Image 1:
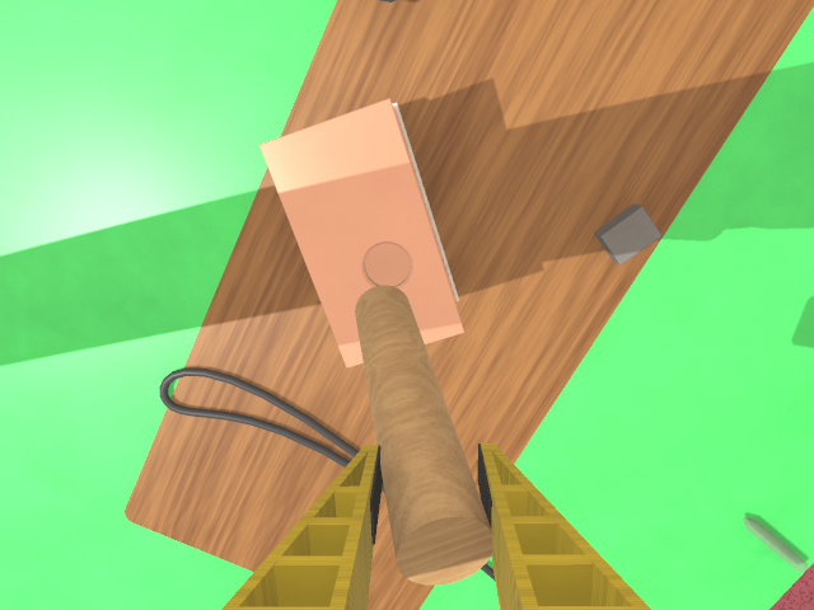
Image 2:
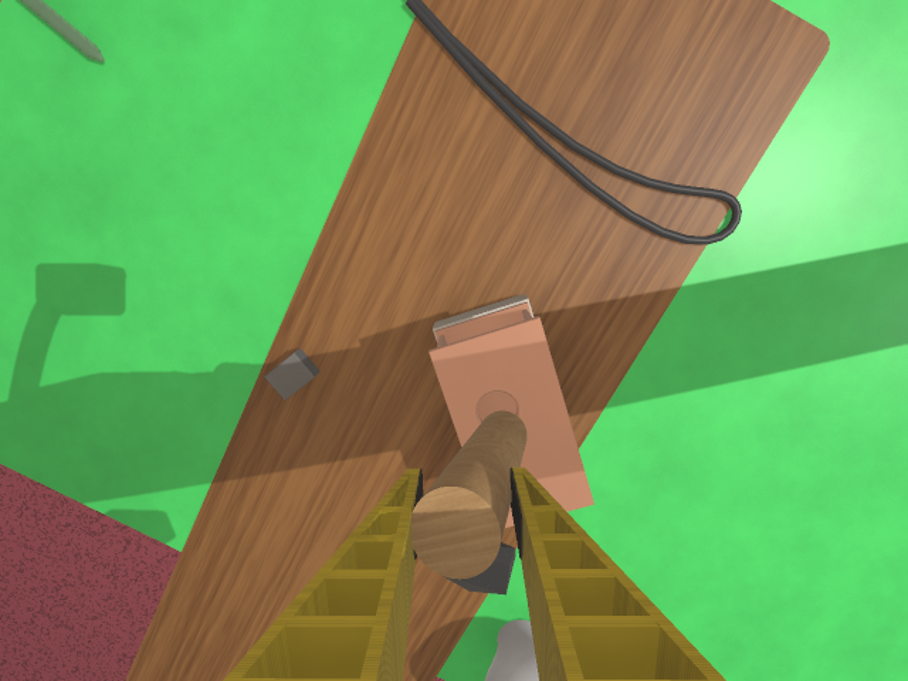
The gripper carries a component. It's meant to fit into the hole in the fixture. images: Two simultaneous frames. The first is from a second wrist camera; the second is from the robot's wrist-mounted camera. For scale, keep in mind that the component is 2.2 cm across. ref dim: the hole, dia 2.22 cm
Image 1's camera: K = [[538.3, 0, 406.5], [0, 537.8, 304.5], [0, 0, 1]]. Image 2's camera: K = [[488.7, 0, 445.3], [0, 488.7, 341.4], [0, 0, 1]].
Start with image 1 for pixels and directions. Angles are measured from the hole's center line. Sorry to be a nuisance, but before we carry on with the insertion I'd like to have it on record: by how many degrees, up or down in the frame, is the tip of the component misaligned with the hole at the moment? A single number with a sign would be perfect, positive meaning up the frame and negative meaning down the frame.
+11°
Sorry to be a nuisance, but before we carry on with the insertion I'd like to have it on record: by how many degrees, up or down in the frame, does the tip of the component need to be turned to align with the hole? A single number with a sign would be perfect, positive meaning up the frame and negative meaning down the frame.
-11°
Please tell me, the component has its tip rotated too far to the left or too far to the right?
Too far to the left.
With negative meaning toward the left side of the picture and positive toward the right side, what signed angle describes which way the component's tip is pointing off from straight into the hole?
-10°
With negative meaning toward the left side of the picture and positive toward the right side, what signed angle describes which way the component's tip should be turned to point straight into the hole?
+10°
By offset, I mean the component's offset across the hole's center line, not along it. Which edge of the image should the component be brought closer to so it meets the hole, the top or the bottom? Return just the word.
top
